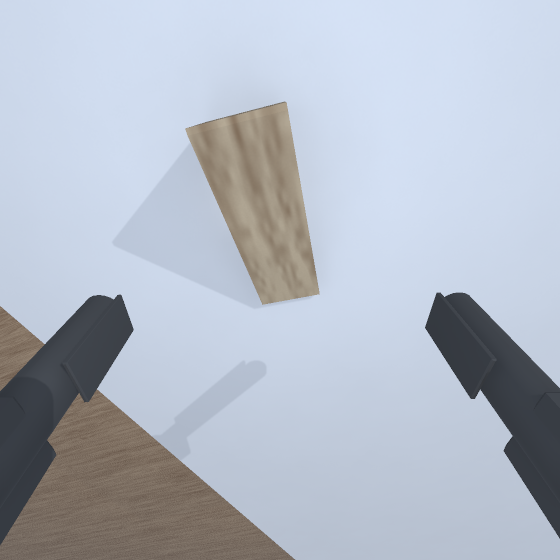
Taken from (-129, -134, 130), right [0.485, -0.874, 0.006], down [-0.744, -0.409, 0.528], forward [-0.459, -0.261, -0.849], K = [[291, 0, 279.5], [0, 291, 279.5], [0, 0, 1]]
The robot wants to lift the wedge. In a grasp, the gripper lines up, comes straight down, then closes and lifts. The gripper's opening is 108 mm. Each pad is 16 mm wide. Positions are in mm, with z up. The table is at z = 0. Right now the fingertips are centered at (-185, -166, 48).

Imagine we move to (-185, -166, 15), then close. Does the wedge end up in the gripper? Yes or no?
No

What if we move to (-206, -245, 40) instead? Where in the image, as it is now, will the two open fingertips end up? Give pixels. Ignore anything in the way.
(289, 394) and (512, 392)

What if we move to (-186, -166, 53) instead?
(121, 323) and (435, 321)

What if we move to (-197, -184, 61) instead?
(156, 378) and (461, 375)

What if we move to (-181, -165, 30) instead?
(148, 277) and (416, 275)

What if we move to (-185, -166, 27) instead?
(150, 280) and (409, 278)

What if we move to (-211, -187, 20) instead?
(182, 330) and (399, 328)
